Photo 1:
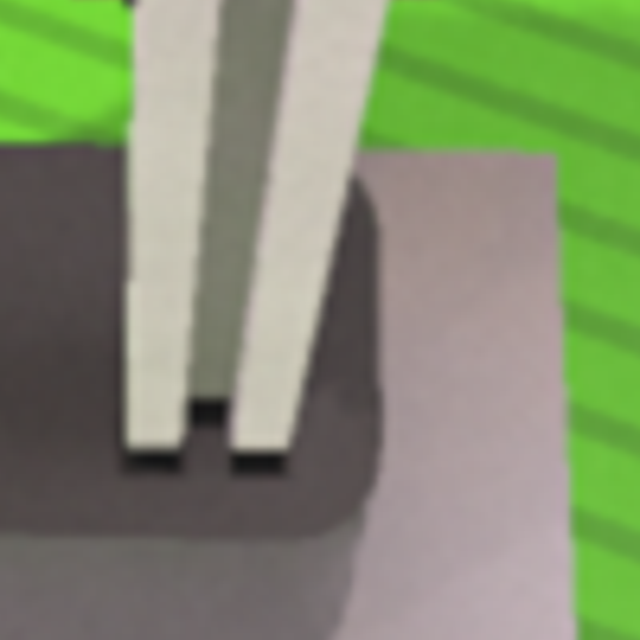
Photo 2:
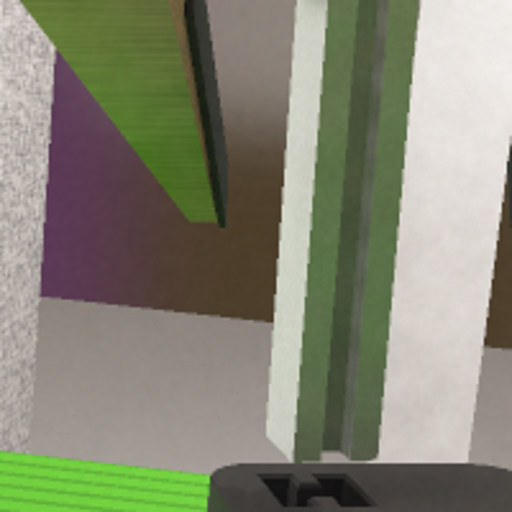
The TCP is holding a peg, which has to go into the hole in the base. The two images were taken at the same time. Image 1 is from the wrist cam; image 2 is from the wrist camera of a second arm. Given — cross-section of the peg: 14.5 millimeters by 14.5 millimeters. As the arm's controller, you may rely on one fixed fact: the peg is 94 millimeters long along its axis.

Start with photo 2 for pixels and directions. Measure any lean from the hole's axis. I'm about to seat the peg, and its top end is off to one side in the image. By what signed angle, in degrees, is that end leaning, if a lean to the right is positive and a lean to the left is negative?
-2°
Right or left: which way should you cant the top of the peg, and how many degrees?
Right, 2 degrees
